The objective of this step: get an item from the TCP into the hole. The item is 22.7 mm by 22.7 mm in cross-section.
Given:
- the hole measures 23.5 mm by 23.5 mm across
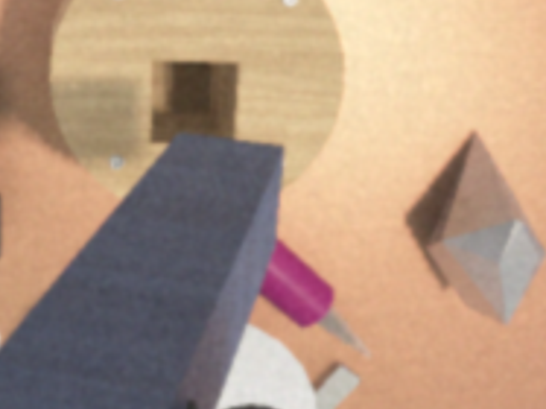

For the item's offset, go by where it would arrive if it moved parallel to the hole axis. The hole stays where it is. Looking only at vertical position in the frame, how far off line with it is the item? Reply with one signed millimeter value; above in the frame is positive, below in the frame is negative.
-6.9 mm
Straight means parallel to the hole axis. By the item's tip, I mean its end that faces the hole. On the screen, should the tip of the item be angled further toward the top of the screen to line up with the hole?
No
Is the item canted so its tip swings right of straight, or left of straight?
Right
